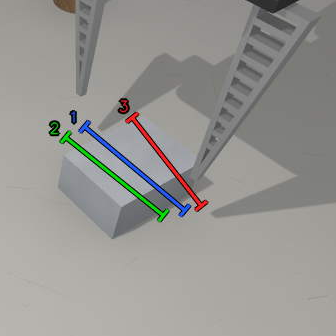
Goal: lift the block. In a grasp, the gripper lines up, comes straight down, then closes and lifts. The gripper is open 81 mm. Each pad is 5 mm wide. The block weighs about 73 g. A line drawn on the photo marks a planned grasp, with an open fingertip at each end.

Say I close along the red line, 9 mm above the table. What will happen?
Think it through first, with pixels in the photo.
Open fingertips: [132, 117] and [201, 205]
Way in: clear.
The fingers overlap it by 18 mm from their tips.
They only catch its edge, so the first finger pushes it aside.
Answer: A finger catches its edge, and pushes it aside.
